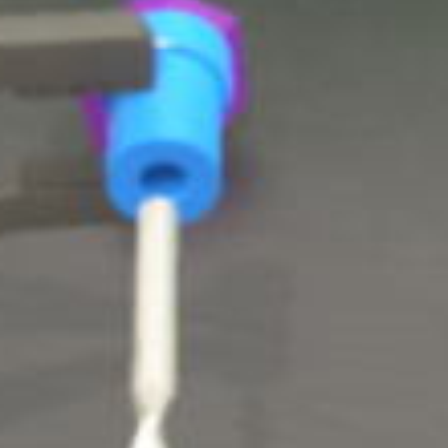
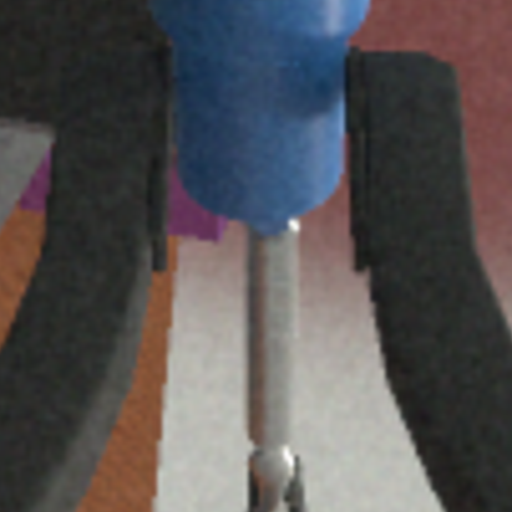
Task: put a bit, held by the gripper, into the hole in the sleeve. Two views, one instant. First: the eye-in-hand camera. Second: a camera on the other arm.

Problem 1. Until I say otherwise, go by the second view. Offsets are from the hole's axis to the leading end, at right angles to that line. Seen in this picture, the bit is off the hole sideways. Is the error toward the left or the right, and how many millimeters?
Toward the right, 1.1 mm
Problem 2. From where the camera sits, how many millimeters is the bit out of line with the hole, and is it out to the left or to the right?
1.1 mm, to the right
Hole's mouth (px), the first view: (163, 183)
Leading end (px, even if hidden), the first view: (158, 210)
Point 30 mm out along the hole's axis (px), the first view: (157, 369)
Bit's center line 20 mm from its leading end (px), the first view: (154, 335)
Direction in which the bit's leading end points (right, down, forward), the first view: [0.03, -0.79, 0.62]
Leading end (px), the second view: (272, 219)
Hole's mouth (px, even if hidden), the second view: (258, 162)
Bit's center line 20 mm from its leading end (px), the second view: (270, 374)
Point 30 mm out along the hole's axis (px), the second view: (258, 398)
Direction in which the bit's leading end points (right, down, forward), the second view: [0.00, -0.80, -0.60]
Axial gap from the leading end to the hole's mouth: 6.1 mm
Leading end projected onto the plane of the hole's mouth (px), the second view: (272, 166)
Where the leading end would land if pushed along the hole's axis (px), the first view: (159, 176)
